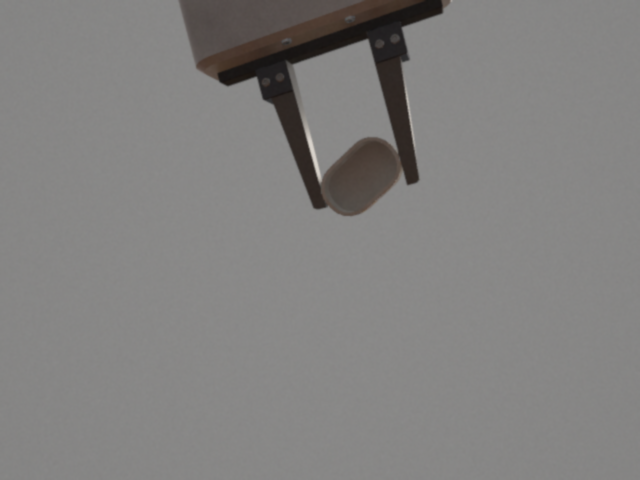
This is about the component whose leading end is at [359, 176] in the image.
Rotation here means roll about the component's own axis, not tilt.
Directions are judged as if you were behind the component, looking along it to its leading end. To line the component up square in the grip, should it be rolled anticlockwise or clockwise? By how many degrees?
27° anticlockwise
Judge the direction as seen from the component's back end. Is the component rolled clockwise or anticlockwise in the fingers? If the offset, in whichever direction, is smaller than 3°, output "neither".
Clockwise
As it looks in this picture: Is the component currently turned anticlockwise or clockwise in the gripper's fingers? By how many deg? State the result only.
27° anticlockwise
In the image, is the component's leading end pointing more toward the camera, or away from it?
Toward
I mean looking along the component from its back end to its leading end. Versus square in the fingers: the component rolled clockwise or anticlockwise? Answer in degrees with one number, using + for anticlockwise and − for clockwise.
-27
